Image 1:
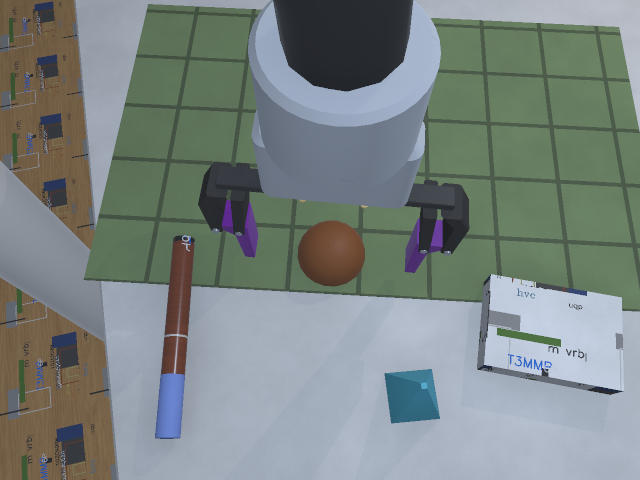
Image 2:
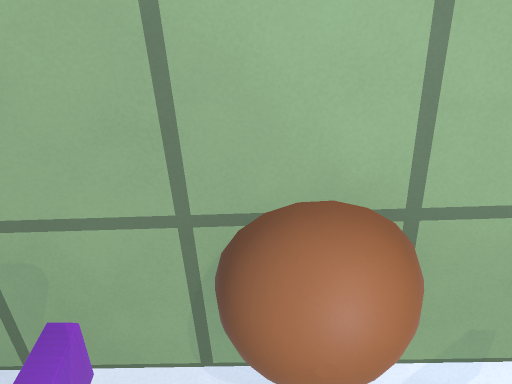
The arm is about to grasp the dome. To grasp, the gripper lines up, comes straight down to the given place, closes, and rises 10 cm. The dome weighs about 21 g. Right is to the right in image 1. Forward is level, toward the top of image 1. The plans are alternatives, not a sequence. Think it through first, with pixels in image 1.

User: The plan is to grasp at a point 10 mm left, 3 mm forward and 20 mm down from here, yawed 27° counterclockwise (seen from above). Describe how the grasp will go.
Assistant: Open fingertips: (248, 283) and (381, 236)
Their height above the table: -4 mm
Way in: a finger hits the table at (385, 221).
Answer: A finger hits the table on the way in.

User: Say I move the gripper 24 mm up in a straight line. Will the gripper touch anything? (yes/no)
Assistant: Path of the gripper's tip: (330, 252) to (331, 240)
Height above the table: 17 mm to 40 mm
Nothing is in the way.
Answer: no
